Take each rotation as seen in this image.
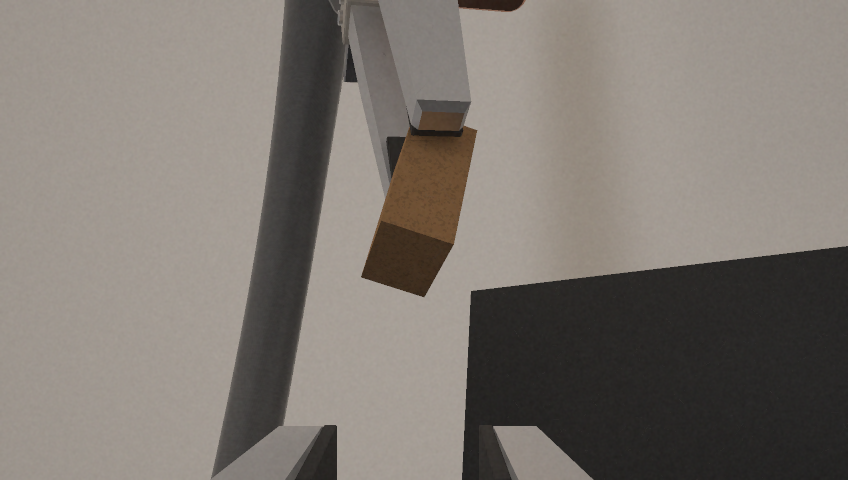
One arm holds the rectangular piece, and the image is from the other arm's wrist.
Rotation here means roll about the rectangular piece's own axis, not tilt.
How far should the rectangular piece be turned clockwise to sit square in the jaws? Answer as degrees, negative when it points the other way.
-5
